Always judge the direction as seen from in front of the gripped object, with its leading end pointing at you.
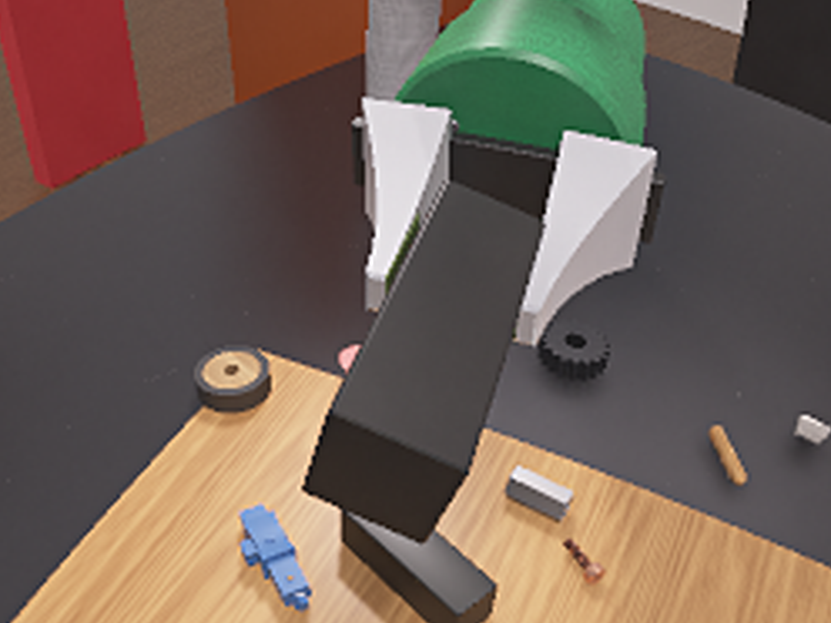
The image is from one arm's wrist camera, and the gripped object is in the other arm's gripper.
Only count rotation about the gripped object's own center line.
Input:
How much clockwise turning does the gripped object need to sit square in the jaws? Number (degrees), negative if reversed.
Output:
-15
